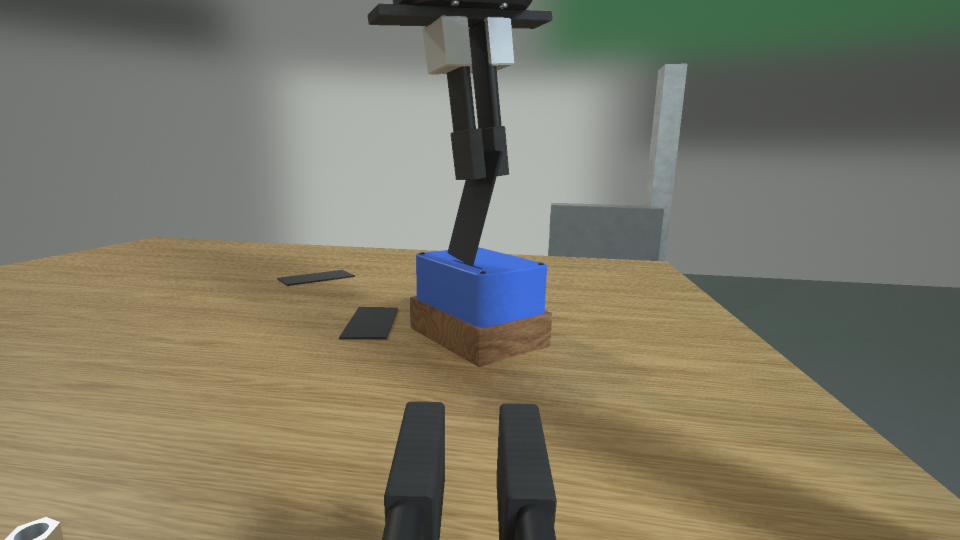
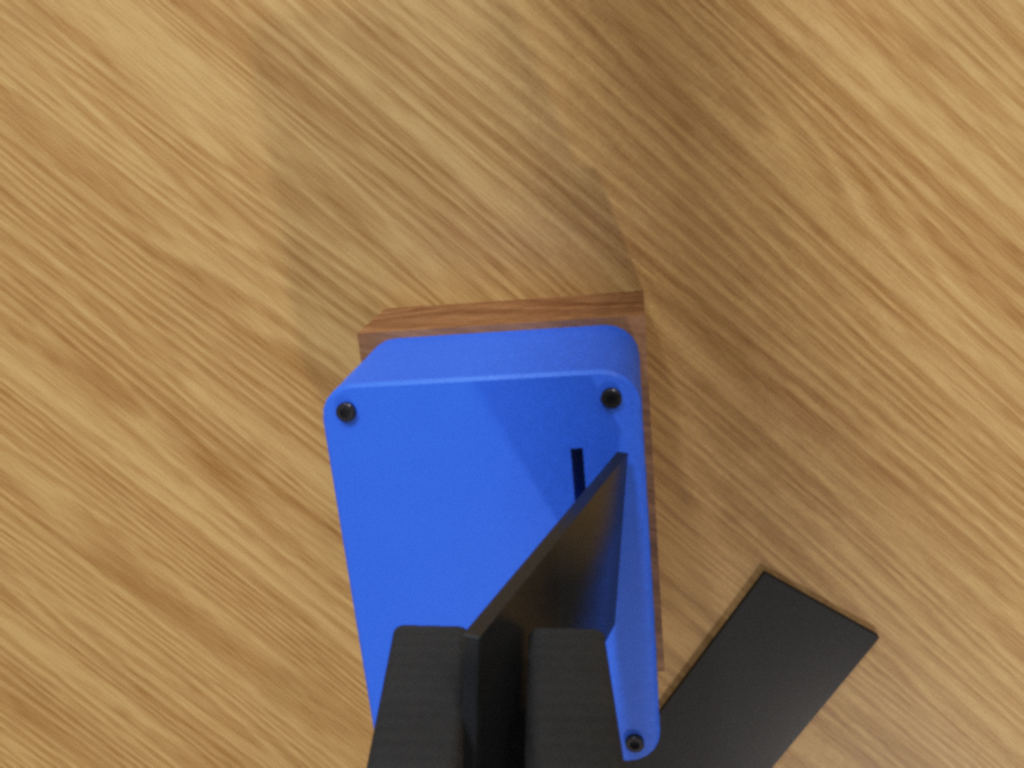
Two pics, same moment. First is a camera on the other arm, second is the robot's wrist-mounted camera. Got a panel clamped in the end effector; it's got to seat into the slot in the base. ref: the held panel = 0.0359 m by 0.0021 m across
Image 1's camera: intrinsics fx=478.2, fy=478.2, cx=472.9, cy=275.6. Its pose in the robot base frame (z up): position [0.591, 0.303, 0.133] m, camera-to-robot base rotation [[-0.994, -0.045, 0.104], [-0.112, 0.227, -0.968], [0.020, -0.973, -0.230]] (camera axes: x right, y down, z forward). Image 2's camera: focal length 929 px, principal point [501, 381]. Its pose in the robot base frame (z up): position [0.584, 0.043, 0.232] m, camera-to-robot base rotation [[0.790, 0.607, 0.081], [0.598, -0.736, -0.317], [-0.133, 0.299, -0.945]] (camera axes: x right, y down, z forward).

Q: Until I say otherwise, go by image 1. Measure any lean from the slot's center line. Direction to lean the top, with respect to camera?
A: Toward the camera.

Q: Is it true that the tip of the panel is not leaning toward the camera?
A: No

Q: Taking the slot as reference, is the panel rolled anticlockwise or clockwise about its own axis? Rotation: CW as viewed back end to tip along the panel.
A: Clockwise

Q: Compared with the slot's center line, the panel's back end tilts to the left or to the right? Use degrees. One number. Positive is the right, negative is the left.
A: +13

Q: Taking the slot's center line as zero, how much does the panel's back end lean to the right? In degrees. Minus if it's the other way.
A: +13

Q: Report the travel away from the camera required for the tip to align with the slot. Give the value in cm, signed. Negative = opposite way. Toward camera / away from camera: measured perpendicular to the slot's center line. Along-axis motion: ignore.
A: +0.41

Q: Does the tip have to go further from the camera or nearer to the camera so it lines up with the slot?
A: Further
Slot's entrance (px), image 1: [467, 264]
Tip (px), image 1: [459, 259]
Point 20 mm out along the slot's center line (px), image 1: [467, 236]
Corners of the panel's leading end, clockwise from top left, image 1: [447, 253], [449, 253], [473, 266], [470, 266]
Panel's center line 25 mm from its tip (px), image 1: [468, 225]
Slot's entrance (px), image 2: [583, 532]
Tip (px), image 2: [616, 539]
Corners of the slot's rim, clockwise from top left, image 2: [570, 448], [582, 448], [595, 611], [583, 611]
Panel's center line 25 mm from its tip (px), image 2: [582, 591]
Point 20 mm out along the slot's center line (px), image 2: [577, 582]
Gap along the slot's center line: 0.40 cm
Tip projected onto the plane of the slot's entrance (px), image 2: [616, 530]
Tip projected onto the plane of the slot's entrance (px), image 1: [459, 265]
